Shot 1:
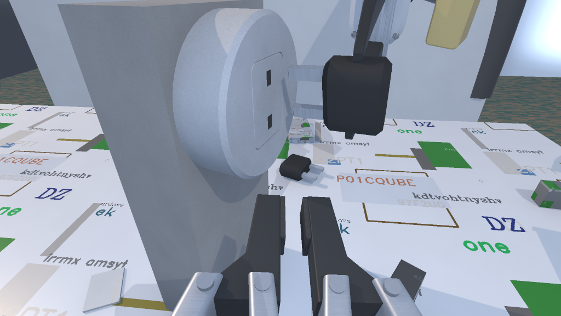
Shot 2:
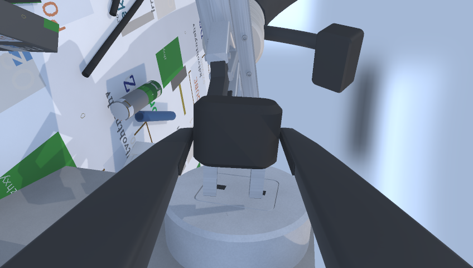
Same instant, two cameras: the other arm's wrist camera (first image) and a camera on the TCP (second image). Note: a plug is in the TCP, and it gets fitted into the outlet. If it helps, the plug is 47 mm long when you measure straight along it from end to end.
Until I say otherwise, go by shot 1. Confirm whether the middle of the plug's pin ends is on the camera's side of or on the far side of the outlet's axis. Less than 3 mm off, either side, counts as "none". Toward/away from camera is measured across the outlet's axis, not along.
Far side

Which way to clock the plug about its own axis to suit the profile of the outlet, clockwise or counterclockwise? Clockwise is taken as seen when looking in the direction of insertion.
Clockwise

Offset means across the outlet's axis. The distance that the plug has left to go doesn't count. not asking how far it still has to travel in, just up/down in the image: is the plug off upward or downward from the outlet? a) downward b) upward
b

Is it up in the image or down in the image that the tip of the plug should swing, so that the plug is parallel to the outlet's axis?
Up

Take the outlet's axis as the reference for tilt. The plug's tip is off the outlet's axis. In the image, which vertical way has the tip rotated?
Down

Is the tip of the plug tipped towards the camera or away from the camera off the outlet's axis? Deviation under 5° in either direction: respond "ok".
ok
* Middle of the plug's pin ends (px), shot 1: (291, 92)
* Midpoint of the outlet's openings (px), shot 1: (269, 100)
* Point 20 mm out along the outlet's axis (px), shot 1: (308, 106)
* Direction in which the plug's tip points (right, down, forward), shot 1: [-0.92, -0.15, 0.35]
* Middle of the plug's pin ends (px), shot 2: (232, 195)
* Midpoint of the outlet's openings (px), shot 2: (238, 189)
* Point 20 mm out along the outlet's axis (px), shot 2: (239, 155)
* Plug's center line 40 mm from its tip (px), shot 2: (237, 116)
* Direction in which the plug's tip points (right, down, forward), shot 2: [-0.06, 0.93, 0.35]
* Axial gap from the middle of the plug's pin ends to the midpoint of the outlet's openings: 5.3 mm
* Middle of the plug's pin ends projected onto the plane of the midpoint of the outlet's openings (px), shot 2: (232, 205)
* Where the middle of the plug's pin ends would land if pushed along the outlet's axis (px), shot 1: (282, 90)
